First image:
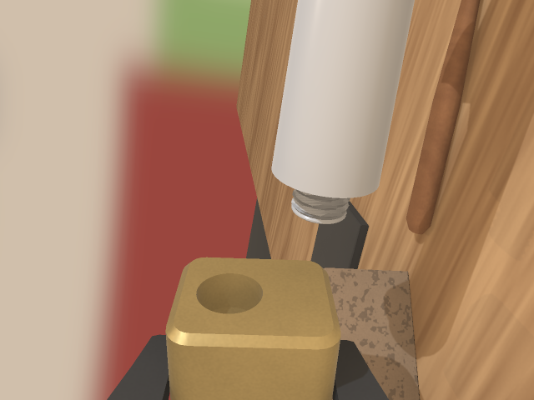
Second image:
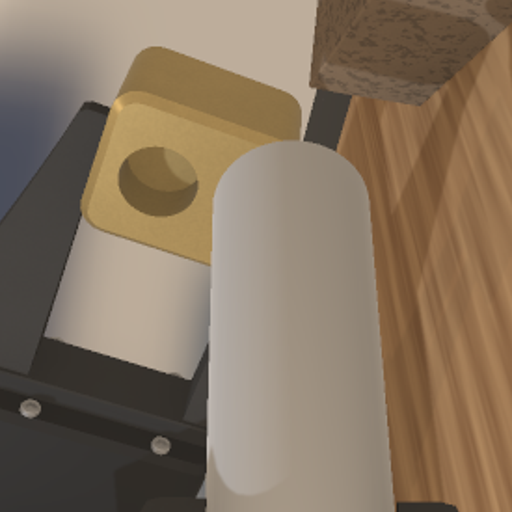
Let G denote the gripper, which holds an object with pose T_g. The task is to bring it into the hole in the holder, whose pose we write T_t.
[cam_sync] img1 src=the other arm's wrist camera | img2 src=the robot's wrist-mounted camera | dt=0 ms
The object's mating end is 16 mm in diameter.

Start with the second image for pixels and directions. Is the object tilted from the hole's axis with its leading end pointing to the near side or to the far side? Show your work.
Leading end at (290, 177)
50 mm back along its center line: (295, 345)
If it were straight, that would be at (279, 332)
The difference has a component of 10.7 px to the far side
At about 5.4 px/mm, that's 10.7 / 5.4 = 2.0 mm
Its rear end leans asin(2.0 / 50) = 2° that way, so its leading end points to the near side
Final answer: Near side

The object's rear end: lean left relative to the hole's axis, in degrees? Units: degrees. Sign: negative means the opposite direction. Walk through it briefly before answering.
Leading end at (290, 177)
50 mm back along its center line: (295, 345)
If it were straight, that would be at (279, 332)
The difference has a component of 18.7 px right
At about 6.6 px/mm, that's 18.7 / 6.6 = 2.8 mm
Its rear end leans asin(2.8 / 50) = 3° that way, so its leading end points left
Final answer: -3

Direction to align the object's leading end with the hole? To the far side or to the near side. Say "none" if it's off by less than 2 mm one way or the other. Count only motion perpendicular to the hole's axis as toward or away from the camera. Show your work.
The second image: leading end at (290, 177), hole at (158, 182)
The first image: leading end at (318, 211), hole at (229, 292)
Let g be the gap along the axis, d the offset away from the second image's camera, and s the offset to the right in the second image
s ≈ 25.9 mm
In the second image it looks -8.5 mm out along the axis: 0.49 g + 0.86 d - 0.11 s = -8.5
In the first image it looks 21.9 mm out along the axis: 0.8 g - 0.59 d + 0.05 s = 21.9
Solving: g = 14.7 mm, d = -15.0 mm
Final answer: Far side

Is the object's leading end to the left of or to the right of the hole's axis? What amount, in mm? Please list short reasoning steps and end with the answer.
Leading end at (290, 177), hole at (158, 182)
Gap along the axis ≈ 14.6 mm
Pushed straight in, it lands at (292, 144)
Its miss has a component of 124.8 px right
Scale that way ≈ 4.81 px/mm
Offset = 124.8 / 4.81 = 25.9 mm
Final answer: Right, 25.9 mm

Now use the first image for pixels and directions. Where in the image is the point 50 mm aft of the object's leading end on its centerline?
(351, 20)

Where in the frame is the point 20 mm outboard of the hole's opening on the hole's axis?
(230, 222)

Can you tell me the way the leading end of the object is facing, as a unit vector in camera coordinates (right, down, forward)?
[-0.10, 0.89, 0.45]

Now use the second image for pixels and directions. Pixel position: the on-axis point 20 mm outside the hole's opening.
(142, 231)

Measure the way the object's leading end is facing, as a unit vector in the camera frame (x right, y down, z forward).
[-0.06, -0.51, 0.86]

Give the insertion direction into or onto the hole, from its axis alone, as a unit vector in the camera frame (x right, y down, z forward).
[-0.02, -0.47, 0.88]

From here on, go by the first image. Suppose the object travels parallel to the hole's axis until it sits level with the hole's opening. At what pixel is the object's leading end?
(314, 255)
